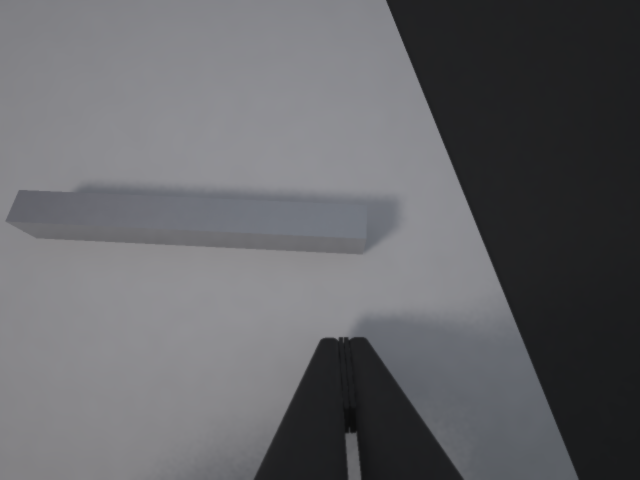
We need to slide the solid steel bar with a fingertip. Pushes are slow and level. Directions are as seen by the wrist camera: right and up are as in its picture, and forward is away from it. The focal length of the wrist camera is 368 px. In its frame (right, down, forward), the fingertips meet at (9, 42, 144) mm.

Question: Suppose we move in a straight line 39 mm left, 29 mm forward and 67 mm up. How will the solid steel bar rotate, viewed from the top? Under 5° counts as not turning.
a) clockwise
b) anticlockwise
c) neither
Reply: b
